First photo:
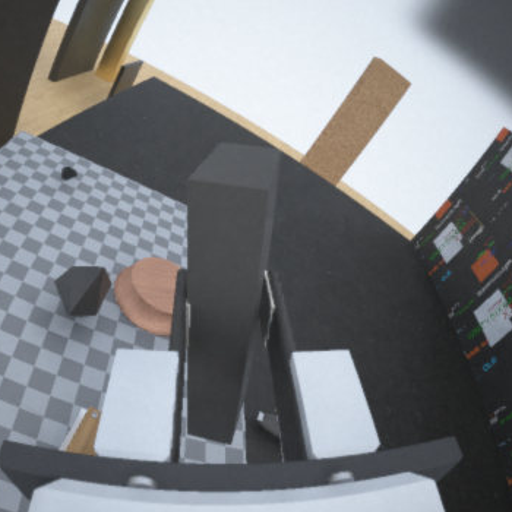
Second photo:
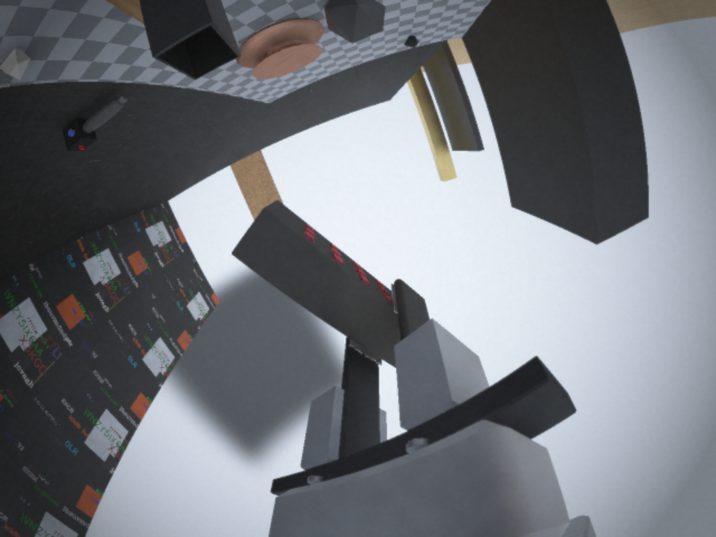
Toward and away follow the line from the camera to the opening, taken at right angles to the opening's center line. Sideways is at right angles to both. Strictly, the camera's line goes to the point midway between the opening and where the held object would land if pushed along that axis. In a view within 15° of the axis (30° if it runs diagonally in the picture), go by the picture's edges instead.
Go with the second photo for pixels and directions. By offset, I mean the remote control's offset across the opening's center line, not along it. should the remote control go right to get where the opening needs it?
yes

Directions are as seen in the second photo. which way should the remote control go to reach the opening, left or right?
right

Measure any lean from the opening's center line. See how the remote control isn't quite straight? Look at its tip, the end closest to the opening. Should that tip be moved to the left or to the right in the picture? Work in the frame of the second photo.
Right

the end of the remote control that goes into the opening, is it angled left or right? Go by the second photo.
left
